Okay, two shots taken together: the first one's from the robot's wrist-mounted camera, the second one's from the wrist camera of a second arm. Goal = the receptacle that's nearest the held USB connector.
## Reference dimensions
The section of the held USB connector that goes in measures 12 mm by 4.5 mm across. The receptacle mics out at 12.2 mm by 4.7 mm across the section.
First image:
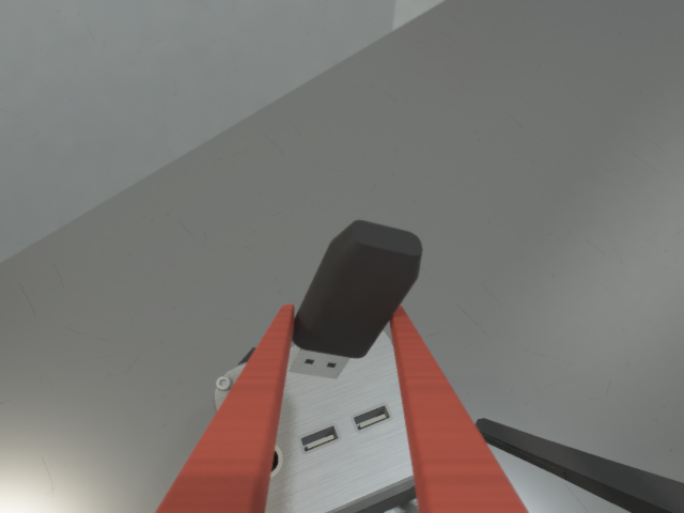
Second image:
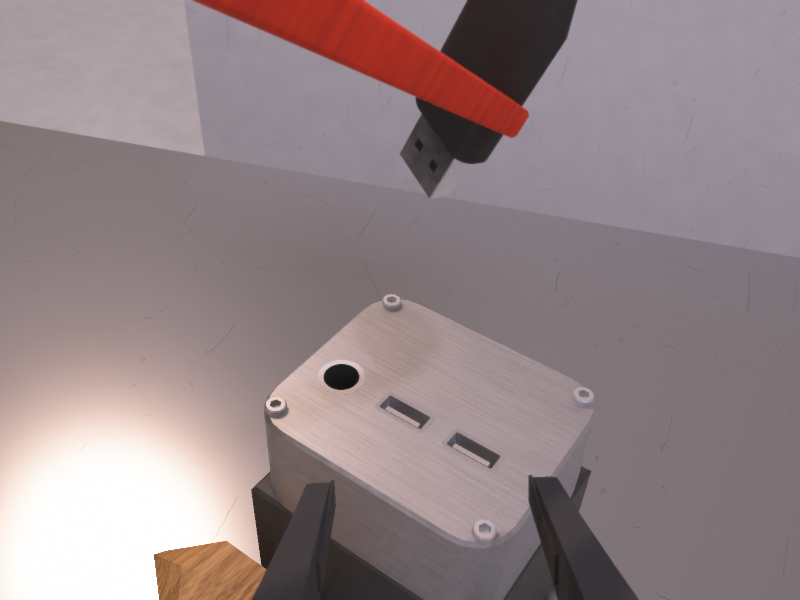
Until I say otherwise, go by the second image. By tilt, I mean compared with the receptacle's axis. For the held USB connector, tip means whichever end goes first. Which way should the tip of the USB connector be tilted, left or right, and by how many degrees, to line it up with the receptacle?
Right, 21 degrees

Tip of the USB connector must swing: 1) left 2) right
2

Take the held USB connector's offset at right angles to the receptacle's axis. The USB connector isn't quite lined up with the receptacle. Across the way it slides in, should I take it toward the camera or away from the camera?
toward

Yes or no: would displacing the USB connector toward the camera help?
Yes

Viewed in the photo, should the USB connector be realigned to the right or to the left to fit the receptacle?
Left

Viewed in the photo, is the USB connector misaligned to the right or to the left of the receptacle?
Right

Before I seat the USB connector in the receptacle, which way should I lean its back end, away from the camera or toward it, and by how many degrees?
Away from the camera, by 8 degrees.

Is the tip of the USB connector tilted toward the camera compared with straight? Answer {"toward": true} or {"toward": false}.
{"toward": false}

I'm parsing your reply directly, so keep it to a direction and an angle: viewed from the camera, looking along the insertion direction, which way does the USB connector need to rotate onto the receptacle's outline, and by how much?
counterclockwise 22°

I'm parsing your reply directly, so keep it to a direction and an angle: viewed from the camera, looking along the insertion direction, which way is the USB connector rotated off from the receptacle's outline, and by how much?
clockwise 22°

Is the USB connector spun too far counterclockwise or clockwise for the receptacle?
Clockwise
